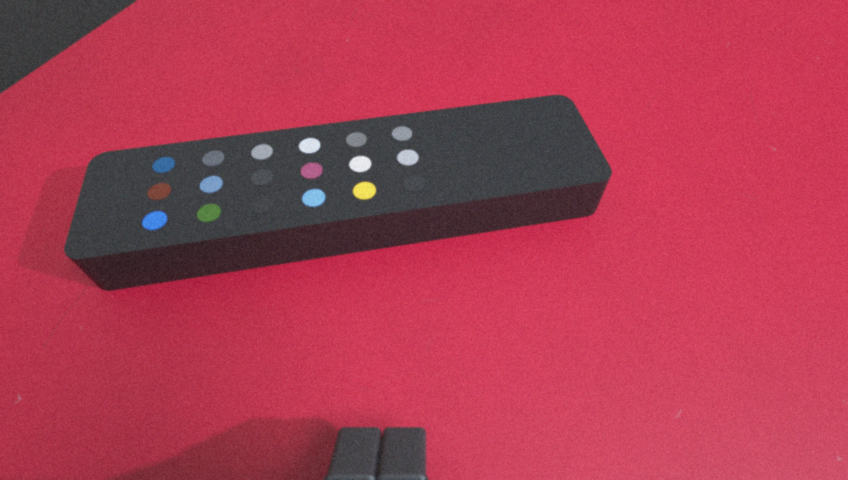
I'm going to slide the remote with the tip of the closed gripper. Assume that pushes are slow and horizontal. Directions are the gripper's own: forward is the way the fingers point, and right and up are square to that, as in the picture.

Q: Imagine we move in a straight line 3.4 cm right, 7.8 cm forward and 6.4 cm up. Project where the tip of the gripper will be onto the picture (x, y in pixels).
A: [492, 146]

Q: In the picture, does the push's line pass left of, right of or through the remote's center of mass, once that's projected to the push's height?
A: Right of it

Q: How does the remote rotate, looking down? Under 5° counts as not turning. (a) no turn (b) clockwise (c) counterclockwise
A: c
